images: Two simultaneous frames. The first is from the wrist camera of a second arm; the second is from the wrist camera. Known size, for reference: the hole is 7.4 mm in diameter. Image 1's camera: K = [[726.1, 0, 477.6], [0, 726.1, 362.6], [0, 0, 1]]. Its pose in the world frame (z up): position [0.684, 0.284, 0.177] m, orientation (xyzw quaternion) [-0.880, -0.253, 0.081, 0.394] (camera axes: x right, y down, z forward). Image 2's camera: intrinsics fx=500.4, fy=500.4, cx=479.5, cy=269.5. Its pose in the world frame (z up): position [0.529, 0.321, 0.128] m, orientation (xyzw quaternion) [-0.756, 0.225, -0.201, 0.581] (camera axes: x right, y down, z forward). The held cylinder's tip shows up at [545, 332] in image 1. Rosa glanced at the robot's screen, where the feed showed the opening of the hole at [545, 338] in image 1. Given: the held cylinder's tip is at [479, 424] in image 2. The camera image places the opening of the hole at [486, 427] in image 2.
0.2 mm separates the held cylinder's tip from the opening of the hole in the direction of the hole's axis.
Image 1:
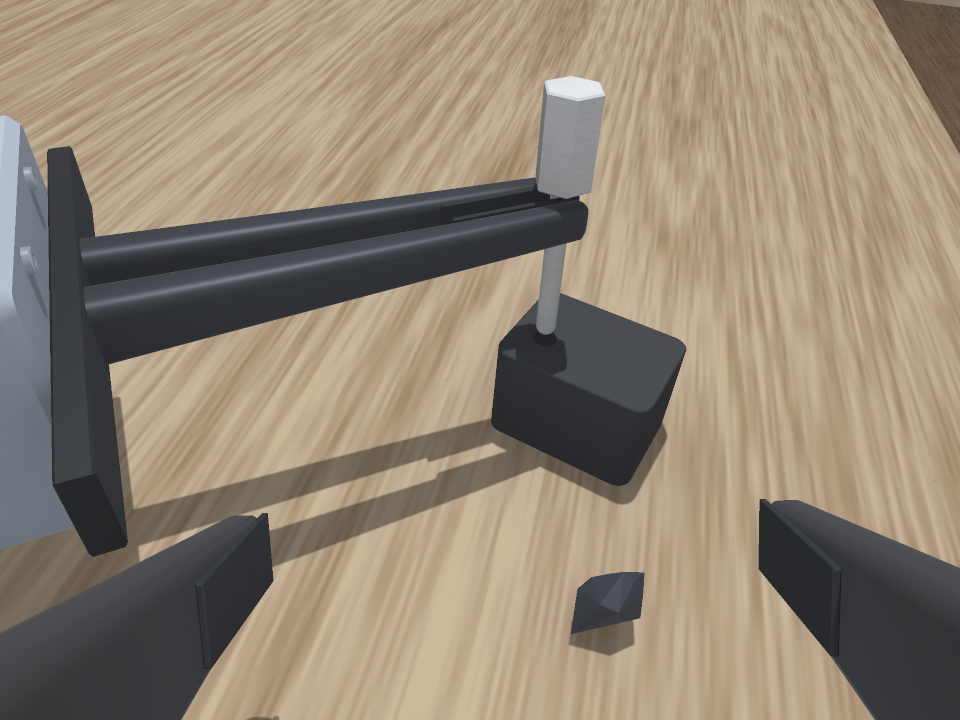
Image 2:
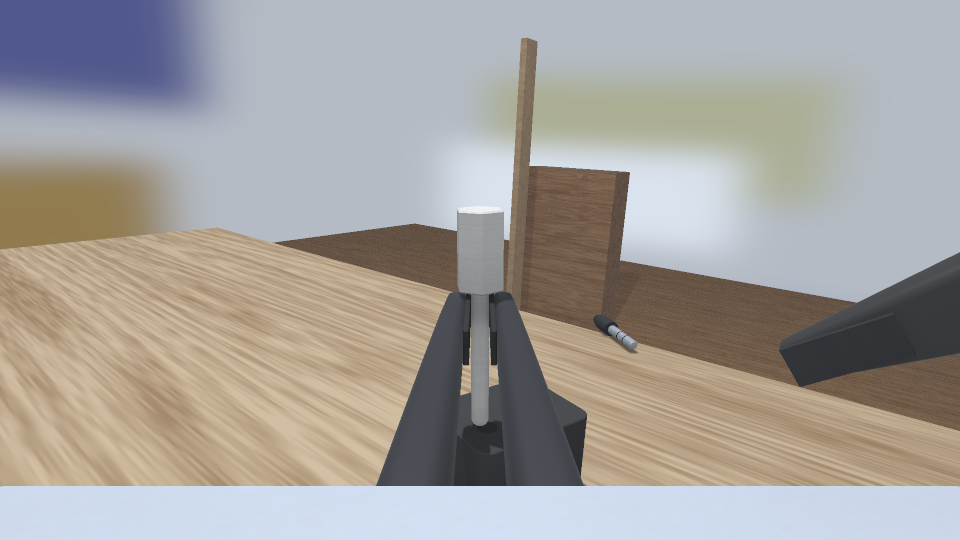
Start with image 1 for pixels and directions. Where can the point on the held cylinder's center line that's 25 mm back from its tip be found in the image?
[553, 263]
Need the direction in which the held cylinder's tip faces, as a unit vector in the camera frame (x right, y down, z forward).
[-0.04, 0.76, 0.65]
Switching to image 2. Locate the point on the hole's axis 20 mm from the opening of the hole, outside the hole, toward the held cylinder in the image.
[489, 374]
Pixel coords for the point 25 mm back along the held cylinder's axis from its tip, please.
[479, 358]
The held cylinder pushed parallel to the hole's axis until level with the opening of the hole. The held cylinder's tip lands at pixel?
[479, 425]
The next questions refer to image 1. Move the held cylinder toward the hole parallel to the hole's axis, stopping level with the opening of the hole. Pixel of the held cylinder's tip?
[544, 332]
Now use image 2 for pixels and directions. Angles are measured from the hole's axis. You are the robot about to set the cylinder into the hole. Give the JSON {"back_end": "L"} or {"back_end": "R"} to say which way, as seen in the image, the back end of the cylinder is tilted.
{"back_end": "L"}
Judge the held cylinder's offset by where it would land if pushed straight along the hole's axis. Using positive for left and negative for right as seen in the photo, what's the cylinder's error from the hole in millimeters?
+2.5 mm
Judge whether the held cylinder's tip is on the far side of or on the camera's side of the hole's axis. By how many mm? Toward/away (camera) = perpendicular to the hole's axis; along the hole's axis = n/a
1.1 mm to the far side
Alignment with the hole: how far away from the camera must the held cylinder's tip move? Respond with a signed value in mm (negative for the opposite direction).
-1.1
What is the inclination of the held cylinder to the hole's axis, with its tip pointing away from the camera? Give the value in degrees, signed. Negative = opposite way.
0.3
